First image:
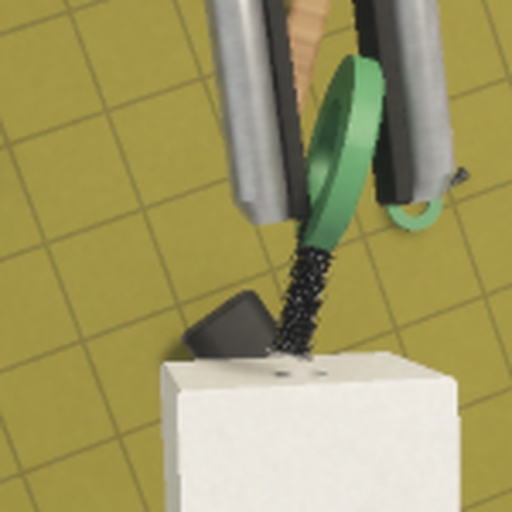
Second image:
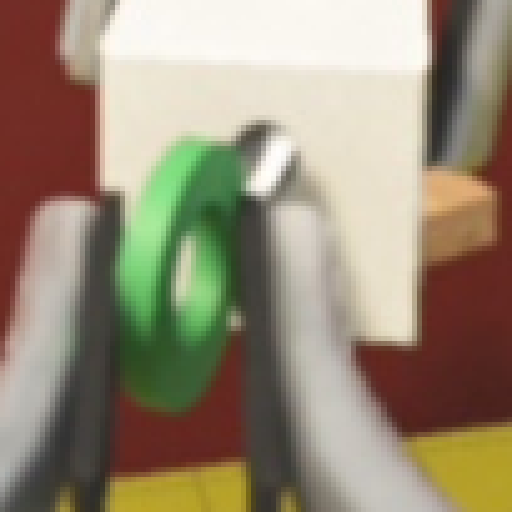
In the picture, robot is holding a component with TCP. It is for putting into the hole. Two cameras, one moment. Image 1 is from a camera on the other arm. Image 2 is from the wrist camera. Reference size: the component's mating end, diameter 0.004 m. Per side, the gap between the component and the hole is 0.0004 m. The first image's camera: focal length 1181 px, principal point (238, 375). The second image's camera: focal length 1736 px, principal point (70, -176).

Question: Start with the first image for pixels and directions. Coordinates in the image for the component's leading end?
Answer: (289, 356)
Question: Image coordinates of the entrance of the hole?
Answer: (299, 374)
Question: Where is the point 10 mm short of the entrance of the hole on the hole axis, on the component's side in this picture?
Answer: (296, 255)
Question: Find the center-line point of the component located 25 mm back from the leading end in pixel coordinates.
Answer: (359, 60)
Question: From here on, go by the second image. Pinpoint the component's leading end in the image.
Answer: (275, 155)
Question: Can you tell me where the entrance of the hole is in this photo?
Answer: (263, 152)
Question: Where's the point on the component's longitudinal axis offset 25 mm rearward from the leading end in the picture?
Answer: (131, 333)
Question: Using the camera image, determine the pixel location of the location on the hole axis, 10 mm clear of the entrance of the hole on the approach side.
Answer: (253, 217)
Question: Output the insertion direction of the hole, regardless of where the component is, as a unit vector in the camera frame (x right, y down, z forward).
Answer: [0.17, -0.23, 0.96]
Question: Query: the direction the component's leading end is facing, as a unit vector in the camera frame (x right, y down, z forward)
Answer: [0.43, -0.23, 0.87]
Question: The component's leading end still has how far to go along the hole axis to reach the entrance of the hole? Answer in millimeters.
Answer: 1.6 mm
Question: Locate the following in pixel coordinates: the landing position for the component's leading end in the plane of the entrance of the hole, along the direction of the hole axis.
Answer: (276, 146)
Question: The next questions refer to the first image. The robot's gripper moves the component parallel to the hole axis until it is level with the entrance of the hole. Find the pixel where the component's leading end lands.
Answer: (290, 375)
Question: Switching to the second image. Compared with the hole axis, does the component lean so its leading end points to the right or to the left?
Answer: Right
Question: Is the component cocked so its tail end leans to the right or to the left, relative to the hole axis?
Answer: Left
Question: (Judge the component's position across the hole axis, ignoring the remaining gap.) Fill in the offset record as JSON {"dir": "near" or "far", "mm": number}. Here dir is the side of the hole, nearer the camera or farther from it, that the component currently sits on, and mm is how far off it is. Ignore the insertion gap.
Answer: {"dir": "near", "mm": 0.7}
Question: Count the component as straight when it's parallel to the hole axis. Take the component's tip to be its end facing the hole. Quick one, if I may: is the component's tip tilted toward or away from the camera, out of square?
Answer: Toward
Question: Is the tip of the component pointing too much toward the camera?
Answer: Yes
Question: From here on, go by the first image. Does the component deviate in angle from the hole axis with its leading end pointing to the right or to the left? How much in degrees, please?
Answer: Left, 15°
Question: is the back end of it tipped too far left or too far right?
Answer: right
